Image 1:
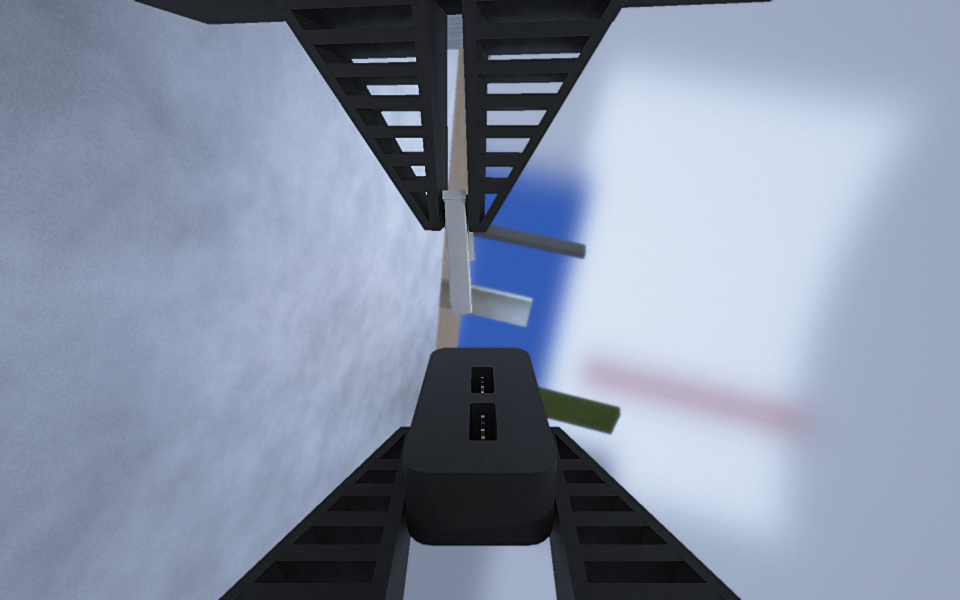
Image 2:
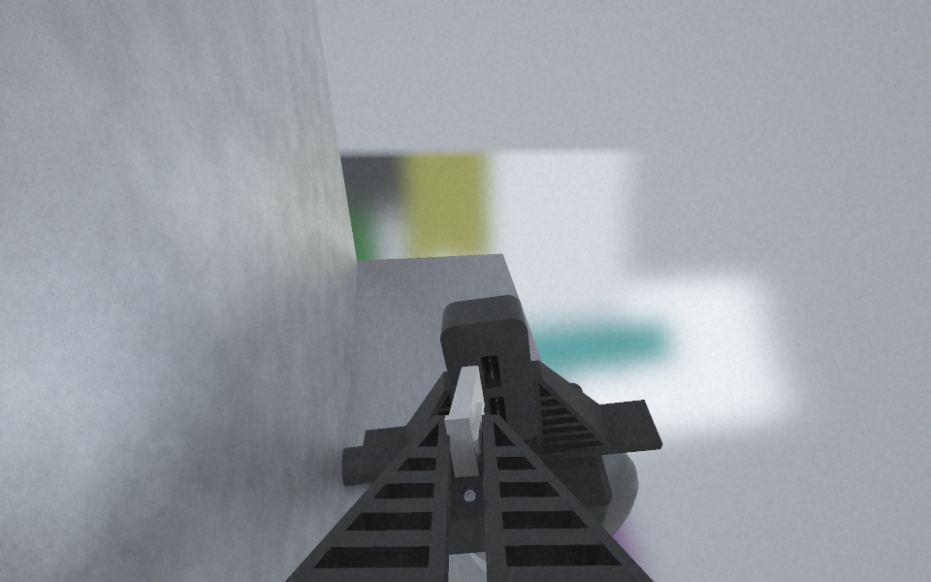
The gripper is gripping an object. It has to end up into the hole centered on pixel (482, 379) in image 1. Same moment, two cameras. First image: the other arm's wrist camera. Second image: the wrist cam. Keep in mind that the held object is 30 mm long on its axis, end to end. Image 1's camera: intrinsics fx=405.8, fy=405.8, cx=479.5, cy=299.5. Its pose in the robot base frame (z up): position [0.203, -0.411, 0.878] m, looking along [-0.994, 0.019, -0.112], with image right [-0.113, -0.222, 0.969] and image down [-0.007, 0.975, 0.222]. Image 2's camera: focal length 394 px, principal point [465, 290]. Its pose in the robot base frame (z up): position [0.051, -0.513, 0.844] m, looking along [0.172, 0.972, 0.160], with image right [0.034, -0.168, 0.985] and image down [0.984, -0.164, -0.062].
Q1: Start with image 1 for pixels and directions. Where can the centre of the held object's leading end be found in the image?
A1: [462, 312]

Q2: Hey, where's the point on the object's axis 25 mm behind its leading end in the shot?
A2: [456, 215]

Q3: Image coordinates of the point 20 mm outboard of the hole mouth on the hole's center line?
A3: [482, 302]

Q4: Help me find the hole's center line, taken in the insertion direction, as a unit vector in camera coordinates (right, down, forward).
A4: [0.00, 0.96, 0.29]

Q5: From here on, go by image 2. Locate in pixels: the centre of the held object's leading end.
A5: [473, 386]

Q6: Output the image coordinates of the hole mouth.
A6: [491, 372]

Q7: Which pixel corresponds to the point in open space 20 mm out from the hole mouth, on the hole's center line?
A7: [494, 415]

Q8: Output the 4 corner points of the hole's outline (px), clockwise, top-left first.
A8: [480, 356], [497, 354], [502, 386], [485, 388]

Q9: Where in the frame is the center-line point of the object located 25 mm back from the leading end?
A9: [464, 435]

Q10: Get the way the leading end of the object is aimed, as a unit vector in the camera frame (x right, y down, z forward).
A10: [0.10, -0.23, 0.97]

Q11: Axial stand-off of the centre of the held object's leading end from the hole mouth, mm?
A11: 15.0 mm

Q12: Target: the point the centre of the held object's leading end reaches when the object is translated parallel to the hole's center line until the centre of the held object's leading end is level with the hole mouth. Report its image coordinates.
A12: [472, 355]

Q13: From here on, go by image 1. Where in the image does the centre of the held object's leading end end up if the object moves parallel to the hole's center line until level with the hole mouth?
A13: [462, 365]

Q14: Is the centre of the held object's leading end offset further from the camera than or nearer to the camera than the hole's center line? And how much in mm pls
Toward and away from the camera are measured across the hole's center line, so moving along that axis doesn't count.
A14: further, 7.8 mm

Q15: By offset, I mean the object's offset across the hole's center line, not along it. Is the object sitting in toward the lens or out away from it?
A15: out

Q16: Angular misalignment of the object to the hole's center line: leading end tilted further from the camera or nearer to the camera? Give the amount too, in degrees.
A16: nearer, 14°

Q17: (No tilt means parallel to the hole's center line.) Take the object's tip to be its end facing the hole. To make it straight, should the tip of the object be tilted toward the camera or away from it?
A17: The tip should be tilted 14° away from the camera.

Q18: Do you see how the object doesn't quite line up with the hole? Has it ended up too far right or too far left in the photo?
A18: It's ended up too far left.

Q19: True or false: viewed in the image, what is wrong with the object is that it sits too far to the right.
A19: False

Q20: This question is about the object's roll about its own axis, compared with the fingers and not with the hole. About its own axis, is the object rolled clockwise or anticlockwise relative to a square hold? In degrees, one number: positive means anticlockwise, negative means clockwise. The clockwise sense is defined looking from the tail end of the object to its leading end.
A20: +9

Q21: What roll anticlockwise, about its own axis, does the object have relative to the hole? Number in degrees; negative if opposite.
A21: +1

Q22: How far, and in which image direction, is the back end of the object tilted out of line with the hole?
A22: 3° to the left

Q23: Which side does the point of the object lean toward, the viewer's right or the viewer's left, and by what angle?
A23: The viewer's right, 3°

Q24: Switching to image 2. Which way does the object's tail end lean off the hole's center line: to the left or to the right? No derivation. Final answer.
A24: left

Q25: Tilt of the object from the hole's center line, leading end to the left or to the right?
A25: right
